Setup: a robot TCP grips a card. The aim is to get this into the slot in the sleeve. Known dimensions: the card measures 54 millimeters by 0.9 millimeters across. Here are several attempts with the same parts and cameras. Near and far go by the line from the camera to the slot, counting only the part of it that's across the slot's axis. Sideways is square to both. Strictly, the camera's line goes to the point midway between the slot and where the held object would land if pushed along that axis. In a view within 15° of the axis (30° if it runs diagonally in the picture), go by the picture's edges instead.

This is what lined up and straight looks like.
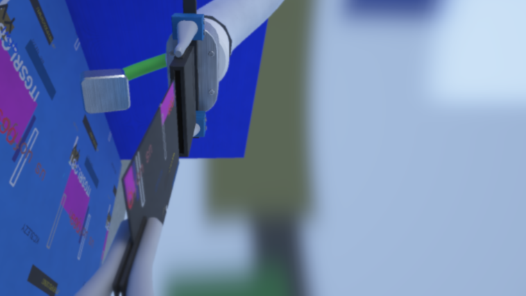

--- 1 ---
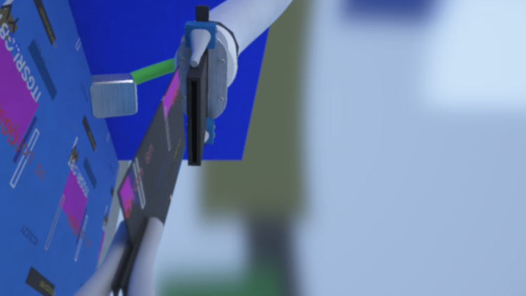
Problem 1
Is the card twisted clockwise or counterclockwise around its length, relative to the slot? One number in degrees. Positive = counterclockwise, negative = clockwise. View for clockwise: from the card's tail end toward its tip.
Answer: 1

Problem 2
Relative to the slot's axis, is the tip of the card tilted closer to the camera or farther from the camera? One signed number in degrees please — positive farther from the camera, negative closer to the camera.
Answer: -8

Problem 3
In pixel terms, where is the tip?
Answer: [182, 109]

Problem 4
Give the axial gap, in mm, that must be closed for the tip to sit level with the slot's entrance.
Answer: 10.9 mm

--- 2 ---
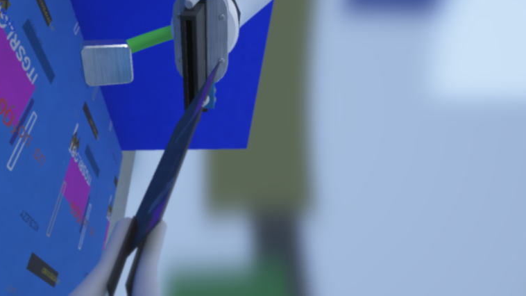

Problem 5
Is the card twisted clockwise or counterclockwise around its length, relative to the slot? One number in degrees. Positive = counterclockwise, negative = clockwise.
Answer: -30

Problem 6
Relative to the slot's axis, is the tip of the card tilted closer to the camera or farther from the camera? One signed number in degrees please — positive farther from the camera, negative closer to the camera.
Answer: -16

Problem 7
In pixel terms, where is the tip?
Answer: [195, 96]

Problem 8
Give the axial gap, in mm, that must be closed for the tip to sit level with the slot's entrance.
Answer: 7.8 mm

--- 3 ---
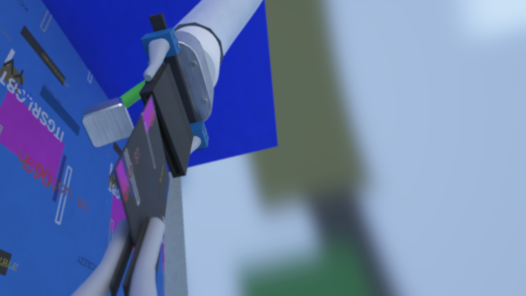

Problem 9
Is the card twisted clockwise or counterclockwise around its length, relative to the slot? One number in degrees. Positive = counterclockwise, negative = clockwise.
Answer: -7

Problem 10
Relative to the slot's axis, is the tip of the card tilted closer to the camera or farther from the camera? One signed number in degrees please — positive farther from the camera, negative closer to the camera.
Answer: 10

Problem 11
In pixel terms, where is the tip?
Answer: [160, 138]

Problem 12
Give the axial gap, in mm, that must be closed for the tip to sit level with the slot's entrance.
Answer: 5.6 mm

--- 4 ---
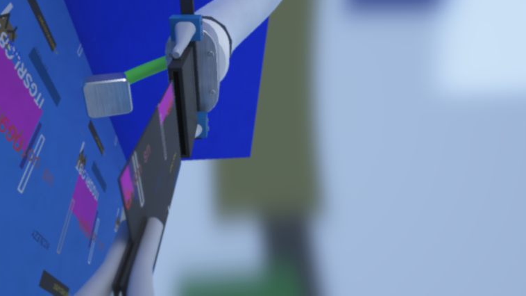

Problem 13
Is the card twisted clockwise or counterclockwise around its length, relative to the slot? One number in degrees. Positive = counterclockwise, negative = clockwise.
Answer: 0

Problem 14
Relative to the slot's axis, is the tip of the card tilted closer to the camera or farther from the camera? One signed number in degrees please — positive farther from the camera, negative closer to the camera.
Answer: 0

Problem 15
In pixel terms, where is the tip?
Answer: [176, 124]

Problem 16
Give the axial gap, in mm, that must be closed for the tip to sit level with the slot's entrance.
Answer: 11.8 mm

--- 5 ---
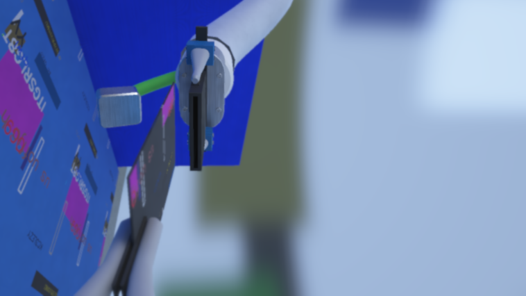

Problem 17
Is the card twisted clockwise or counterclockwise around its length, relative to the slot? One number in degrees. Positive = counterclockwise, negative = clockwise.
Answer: -2

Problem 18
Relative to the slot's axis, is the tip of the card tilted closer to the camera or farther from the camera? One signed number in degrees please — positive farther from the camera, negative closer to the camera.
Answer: 0

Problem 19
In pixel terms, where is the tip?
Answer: [174, 126]

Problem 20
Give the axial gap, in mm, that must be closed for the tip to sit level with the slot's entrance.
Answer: 30.0 mm

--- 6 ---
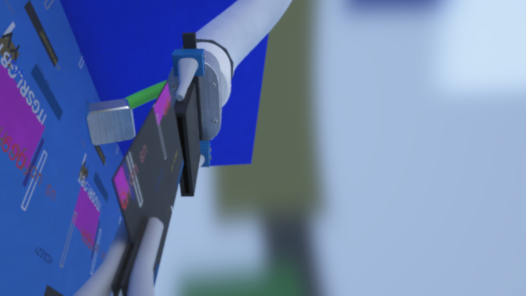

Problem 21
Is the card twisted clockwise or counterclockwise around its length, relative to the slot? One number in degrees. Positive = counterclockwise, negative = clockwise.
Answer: 3

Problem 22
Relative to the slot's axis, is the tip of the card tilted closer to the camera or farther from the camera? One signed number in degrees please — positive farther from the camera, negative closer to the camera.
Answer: 0

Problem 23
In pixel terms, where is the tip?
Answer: [176, 123]

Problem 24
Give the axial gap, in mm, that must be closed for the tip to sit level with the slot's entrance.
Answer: 3.3 mm

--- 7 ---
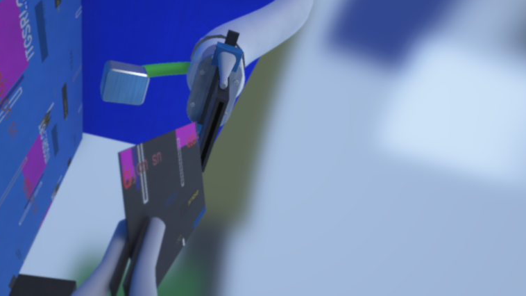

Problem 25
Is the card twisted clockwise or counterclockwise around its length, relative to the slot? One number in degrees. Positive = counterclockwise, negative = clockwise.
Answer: 25

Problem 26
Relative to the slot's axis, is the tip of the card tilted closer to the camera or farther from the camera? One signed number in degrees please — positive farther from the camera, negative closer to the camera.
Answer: 19

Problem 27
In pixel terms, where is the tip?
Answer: [200, 166]

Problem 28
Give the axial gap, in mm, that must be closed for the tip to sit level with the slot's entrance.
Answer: 36.8 mm
